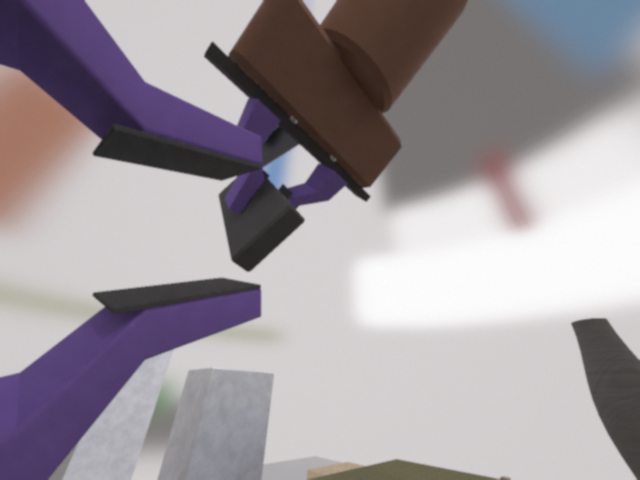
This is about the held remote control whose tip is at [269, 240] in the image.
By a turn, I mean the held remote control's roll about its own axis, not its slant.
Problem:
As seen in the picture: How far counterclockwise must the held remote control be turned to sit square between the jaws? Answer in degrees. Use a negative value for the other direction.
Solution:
11
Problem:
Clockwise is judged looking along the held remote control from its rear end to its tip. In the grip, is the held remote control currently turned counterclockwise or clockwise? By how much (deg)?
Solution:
counterclockwise, 11°
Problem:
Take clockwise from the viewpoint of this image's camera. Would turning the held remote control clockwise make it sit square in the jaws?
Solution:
no
